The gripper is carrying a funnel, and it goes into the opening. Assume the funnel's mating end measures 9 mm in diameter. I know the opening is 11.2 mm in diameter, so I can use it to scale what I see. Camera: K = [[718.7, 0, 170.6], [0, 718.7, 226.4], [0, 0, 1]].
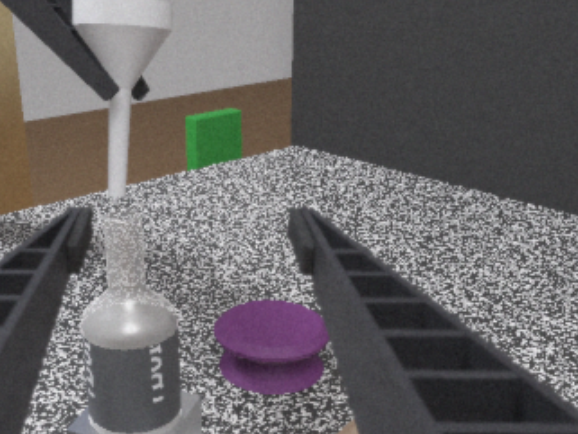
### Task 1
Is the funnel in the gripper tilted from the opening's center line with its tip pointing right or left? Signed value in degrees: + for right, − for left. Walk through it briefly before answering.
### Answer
Tip at (116, 195)
50 mm back along its center line: (121, 71)
If it were straight, that would be at (108, 72)
The difference has a component of 13.1 px right
At about 2.56 px/mm, that's 13.1 / 2.56 = 5.1 mm
Its tail end leans asin(5.1 / 50) = 6° that way, so its tip points left
=> -6

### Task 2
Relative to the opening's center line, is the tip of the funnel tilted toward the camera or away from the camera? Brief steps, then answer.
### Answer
If it were straight, the funnel would be seen about 72° from end-on
It's seen about 81° from end-on
Its tail end leans 81 - 72 = 9° away from the camera, so its tip points toward the camera
=> toward
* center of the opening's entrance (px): (122, 215)
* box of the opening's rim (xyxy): [108, 210, 135, 219]
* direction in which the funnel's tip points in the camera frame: [-0.05, 0.98, 0.19]
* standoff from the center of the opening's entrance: 8.4 mm
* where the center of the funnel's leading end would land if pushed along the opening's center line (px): (118, 215)
